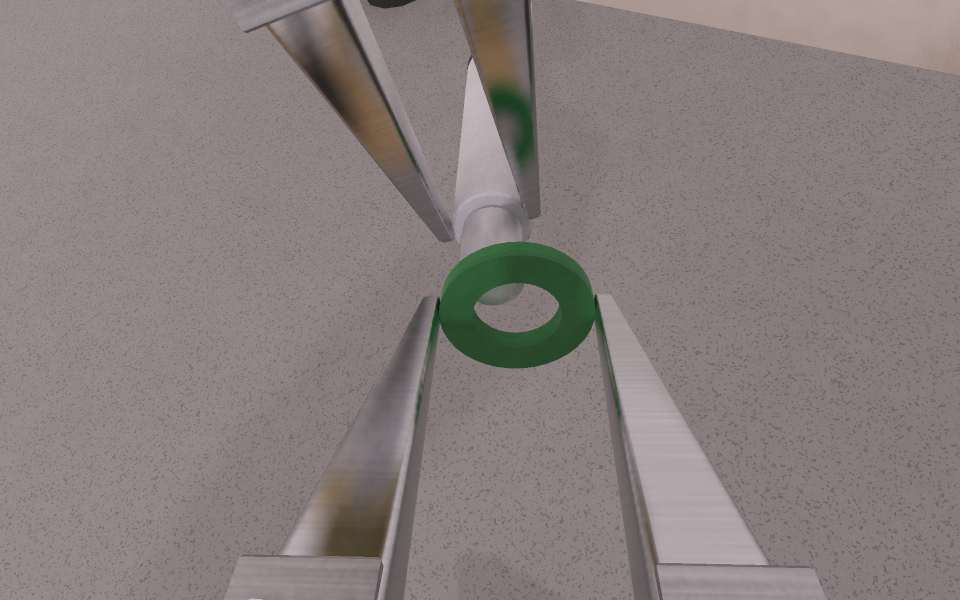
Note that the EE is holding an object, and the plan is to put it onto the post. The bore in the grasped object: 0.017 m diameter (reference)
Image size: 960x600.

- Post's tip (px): (491,287)
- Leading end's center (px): (516,301)
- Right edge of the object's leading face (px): (592,301)
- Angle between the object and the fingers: 2 deg
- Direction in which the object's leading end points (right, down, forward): [0.02, -0.68, 0.73]
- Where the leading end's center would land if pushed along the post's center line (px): (515,285)
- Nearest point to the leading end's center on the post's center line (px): (491,303)

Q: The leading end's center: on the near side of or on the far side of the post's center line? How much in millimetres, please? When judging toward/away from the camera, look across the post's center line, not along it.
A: 0.3 mm to the near side

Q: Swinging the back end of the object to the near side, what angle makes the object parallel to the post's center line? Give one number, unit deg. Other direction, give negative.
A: 0

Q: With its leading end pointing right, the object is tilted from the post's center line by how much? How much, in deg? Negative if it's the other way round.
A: 0
